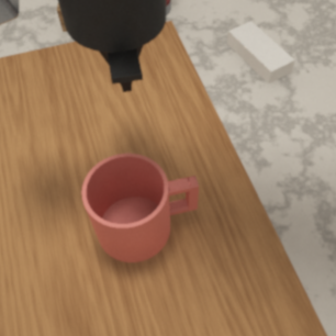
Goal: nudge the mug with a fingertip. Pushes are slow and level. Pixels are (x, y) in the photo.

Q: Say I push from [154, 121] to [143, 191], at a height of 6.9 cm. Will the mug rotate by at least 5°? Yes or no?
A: Yes
